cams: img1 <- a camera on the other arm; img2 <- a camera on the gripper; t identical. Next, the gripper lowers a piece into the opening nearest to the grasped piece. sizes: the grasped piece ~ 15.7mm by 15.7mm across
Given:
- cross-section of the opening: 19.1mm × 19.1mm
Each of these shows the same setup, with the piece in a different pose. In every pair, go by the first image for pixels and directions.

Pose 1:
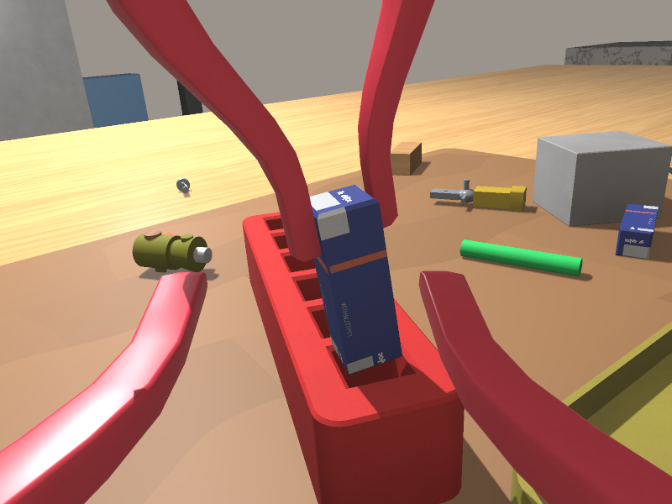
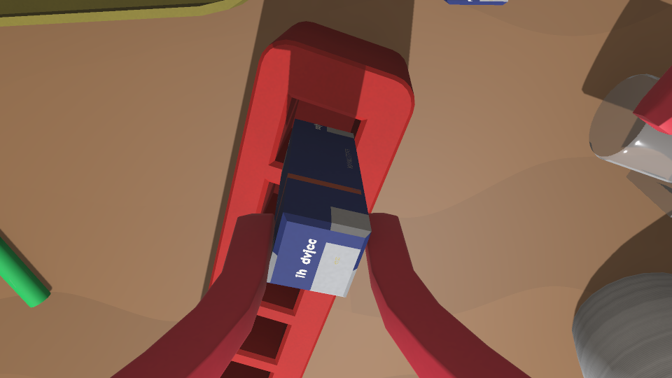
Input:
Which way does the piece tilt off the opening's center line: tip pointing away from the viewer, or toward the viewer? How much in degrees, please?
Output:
3° away

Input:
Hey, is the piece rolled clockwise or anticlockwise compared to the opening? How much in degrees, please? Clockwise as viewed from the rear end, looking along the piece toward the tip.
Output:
1° anticlockwise

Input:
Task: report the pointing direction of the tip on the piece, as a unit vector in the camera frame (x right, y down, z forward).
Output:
[0.17, 0.89, 0.42]

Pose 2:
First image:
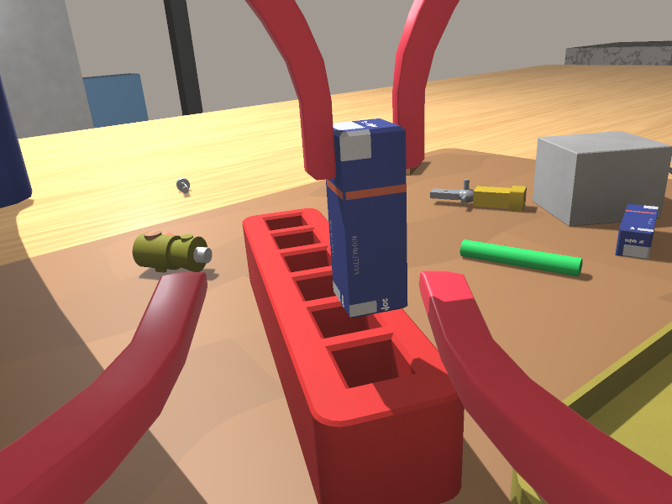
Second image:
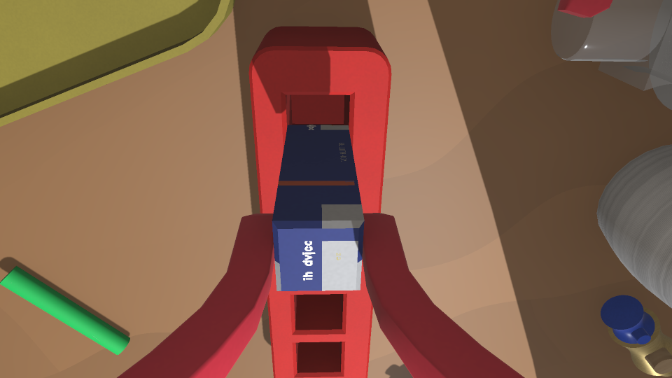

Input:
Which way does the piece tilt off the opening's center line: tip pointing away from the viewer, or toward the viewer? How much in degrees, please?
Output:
0°

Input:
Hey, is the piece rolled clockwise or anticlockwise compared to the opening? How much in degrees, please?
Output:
0°

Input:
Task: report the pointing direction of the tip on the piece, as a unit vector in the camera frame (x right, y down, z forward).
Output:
[0.06, 0.92, 0.38]
